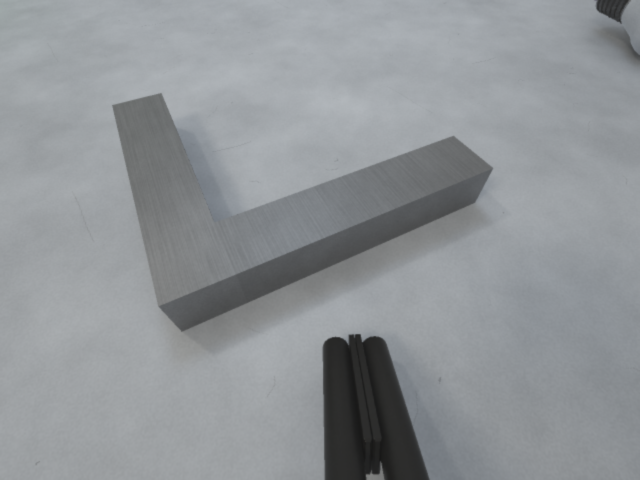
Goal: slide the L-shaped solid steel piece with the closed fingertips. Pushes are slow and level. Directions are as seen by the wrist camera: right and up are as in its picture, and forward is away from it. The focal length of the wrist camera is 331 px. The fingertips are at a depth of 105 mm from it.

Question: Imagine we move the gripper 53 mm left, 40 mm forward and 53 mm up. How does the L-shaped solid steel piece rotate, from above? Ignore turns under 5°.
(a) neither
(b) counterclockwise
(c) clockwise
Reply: c
